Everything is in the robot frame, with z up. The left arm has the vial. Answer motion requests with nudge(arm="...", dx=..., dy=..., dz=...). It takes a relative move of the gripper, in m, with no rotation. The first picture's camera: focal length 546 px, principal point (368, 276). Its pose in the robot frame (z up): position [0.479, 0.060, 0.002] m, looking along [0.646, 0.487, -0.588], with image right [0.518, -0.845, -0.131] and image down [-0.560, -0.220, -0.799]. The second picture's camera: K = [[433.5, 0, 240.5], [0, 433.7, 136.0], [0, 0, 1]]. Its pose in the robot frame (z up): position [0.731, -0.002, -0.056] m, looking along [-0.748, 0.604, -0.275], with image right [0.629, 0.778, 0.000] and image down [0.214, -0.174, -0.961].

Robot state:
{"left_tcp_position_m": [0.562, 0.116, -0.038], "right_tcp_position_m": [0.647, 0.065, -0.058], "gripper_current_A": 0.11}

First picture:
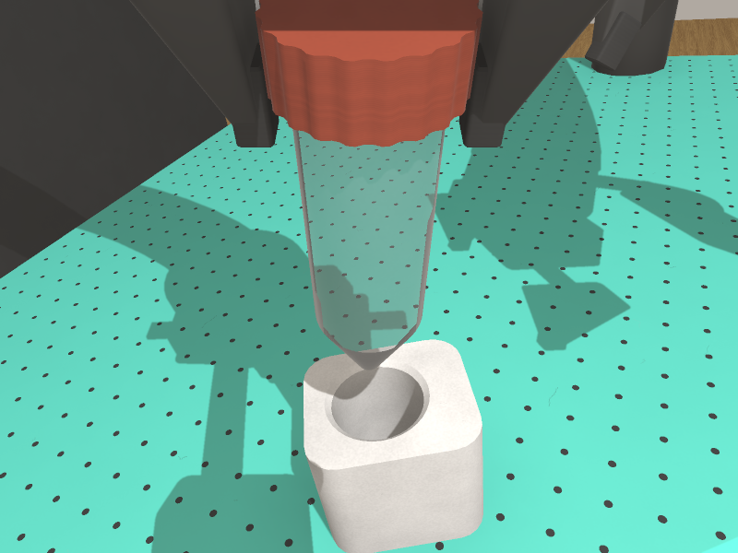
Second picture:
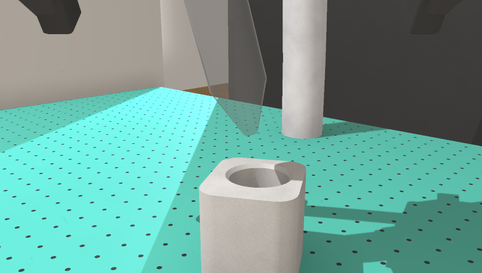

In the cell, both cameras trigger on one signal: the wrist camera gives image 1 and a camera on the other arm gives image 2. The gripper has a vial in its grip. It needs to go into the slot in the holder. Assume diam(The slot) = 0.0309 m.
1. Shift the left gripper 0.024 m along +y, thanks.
nudge(arm="left", dx=0.000, dy=0.024, dz=0.000)
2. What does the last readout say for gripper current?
0.11 A
